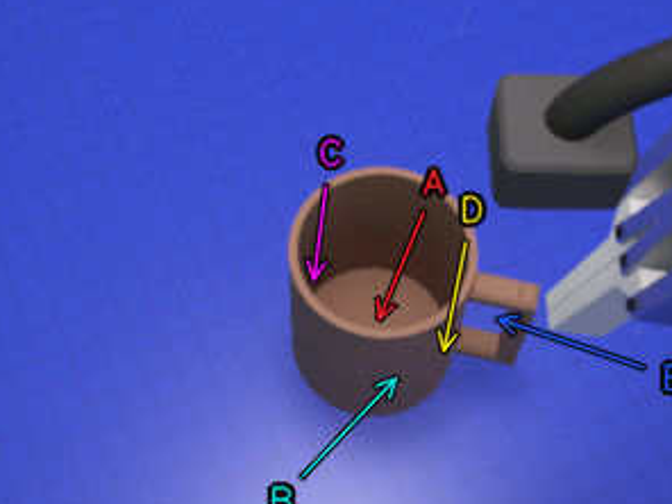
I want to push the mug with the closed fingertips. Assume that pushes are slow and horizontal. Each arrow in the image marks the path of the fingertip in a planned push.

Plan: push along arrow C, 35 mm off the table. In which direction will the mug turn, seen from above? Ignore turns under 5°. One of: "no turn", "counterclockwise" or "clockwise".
counterclockwise

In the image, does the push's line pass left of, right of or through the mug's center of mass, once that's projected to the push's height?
Left of it

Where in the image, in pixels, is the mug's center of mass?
(390, 306)

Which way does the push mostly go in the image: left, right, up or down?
down
